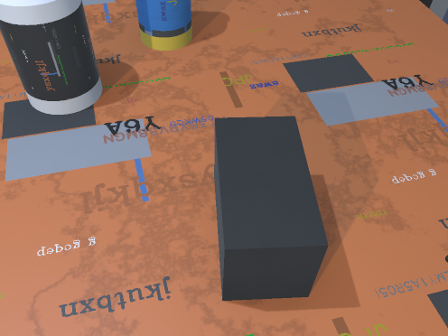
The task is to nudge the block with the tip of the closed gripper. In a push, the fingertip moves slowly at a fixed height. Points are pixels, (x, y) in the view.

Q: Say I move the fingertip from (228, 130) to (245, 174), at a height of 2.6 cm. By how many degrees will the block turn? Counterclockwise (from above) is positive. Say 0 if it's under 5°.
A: 0

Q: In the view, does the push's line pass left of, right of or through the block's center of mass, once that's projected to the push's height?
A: Through it

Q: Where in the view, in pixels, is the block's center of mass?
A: (260, 204)

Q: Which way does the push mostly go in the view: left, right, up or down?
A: down
